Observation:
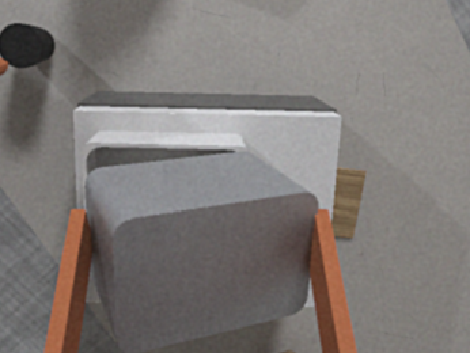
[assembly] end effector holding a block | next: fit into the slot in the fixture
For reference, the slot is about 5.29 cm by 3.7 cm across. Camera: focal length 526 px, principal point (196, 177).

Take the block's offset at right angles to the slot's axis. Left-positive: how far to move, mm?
4 mm
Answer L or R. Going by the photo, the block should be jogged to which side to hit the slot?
L
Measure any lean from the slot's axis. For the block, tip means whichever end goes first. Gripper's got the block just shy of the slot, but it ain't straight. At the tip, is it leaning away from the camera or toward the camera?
Toward
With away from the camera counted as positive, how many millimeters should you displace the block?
4 mm
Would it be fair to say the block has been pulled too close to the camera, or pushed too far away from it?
pulled
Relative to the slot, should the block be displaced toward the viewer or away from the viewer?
Away from the viewer
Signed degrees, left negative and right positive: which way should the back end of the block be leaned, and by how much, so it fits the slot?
-23°
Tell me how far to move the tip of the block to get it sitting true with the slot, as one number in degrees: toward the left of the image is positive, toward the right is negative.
-23°
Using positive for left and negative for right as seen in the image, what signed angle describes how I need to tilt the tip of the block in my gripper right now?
-23°
